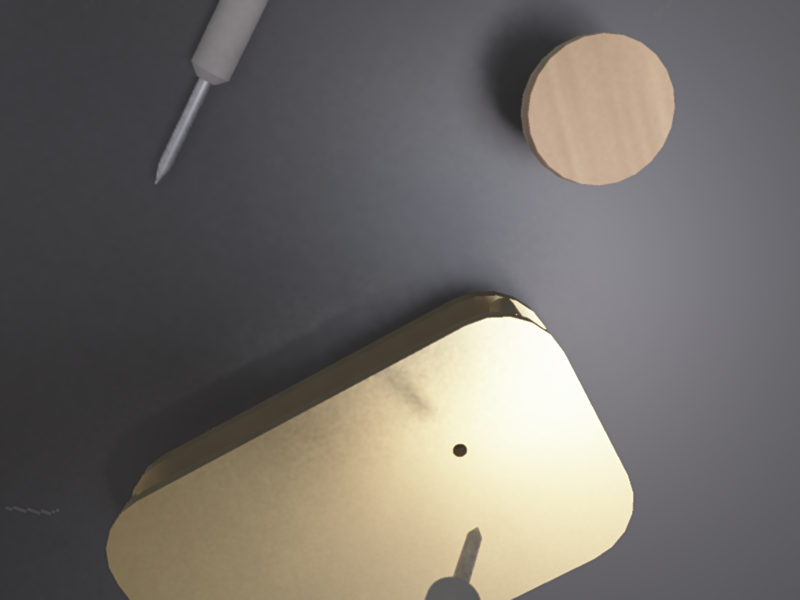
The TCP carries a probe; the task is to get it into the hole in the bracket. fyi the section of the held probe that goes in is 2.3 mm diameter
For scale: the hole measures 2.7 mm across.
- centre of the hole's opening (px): (460, 450)
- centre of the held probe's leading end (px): (477, 527)
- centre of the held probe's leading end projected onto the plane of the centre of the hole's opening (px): (460, 458)
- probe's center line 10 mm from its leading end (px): (467, 558)

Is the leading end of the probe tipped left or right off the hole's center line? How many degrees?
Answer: right, 13°
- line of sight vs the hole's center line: 27°
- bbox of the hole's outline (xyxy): [452, 443, 467, 457]

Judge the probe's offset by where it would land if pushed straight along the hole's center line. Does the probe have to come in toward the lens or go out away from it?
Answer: in

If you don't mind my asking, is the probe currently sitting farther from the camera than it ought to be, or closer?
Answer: farther

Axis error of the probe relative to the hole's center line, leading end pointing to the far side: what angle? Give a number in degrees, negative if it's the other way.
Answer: 11
